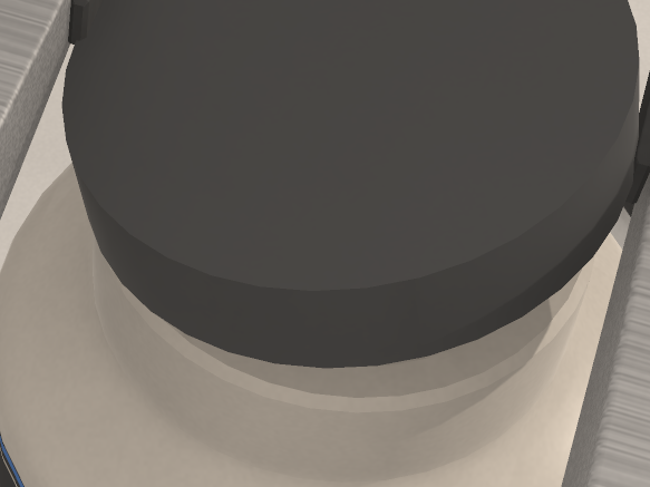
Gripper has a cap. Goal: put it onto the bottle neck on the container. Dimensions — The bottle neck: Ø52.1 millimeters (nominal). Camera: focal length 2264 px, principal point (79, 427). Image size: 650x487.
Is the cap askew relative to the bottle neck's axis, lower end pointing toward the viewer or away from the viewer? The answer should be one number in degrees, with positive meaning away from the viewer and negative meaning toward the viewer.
-1

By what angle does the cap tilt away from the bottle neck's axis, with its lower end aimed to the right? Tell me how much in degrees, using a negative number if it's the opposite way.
12

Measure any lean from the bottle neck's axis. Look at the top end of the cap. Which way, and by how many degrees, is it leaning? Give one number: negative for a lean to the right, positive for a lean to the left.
+12°
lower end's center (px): (354, 149)
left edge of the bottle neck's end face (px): (109, 155)
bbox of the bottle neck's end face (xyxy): [106, 15, 589, 396]
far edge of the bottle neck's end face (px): (378, 18)
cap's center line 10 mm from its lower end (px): (345, 79)
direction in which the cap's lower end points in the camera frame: [0.19, 0.58, 0.79]
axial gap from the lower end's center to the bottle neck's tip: 7.4 mm
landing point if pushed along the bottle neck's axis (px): (346, 195)
